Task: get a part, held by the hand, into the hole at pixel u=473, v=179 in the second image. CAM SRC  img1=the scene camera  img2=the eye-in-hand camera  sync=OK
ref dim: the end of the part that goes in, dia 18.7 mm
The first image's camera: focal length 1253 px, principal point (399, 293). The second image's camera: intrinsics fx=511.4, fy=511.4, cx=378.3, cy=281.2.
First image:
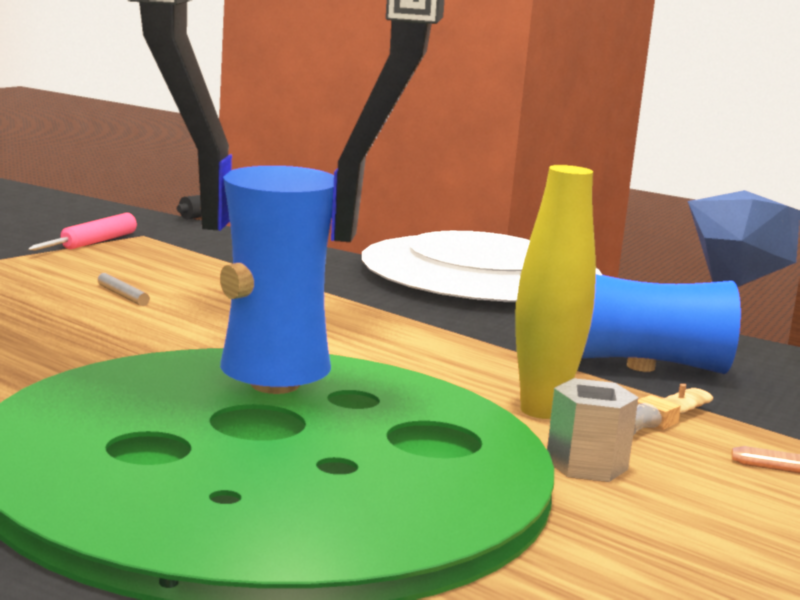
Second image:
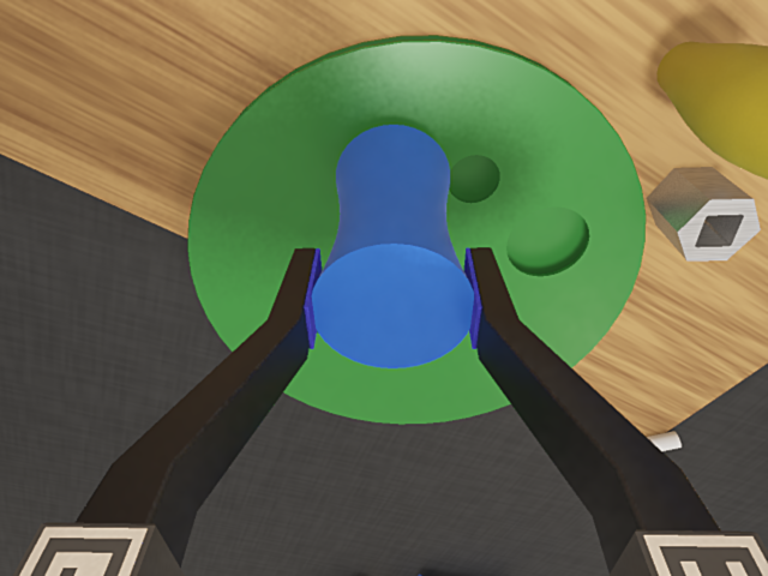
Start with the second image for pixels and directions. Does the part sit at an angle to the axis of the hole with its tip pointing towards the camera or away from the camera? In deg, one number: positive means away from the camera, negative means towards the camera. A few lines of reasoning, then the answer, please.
If it were straight, the part would be seen about 24° from end-on
It's seen about 26° from end-on
Its back end leans 26 - 24 = 2° away from the camera, so its tip points towards the camera
=> -2
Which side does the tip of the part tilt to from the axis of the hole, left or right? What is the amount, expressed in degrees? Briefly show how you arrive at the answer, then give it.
Tip at (392, 171)
50 mm back along its center line: (392, 249)
If it were straight, that would be at (396, 244)
The difference has a component of 4.5 px left
At about 3.5 px/mm, that's 4.5 / 3.5 = 1.3 mm
Its back end leans asin(1.3 / 50) = 1° that way, so its tip points right
=> right, 1 deg
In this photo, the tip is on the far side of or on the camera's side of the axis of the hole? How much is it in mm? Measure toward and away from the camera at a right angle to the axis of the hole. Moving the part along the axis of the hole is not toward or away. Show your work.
The second image: tip at (392, 171), hole at (473, 179)
The first image: tip at (275, 384), hole at (353, 399)
Let g be the gap along the axis, d the offset away from the second image's camera, and s the offset to the right in the second image
s ≈ -28.1 mm
In the second image it looks -13.1 mm out along the axis: 0.45 g + 0.88 d + 0.14 s = -13.1
In the first image it looks 3.2 mm out along the axis: 0.94 g - 0.35 d + 0.03 s = 3.2
Solving: g = 0.4 mm, d = -10.6 mm
=> camera's side, 10.6 mm
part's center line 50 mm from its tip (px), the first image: (279, 253)
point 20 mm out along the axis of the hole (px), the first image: (357, 346)
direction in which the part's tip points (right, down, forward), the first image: [-0.06, 0.95, 0.30]
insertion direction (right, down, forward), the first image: [-0.08, 0.96, 0.27]
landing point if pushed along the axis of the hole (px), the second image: (392, 170)
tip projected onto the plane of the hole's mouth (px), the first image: (275, 385)
